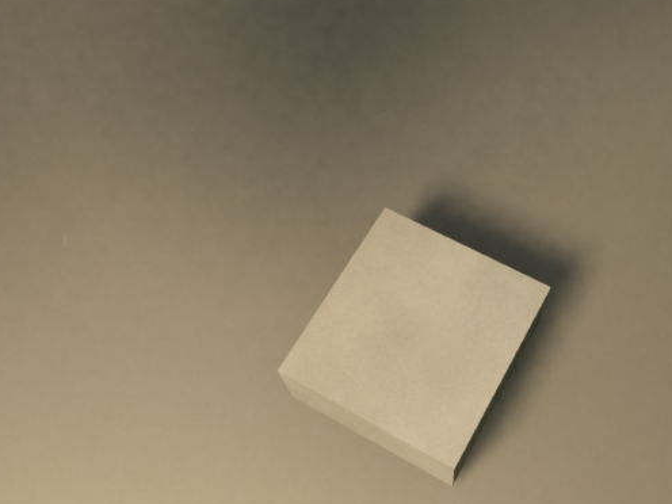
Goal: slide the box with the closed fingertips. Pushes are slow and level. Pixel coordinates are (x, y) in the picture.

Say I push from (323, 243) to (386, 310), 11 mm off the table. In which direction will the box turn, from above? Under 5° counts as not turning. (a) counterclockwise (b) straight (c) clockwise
b
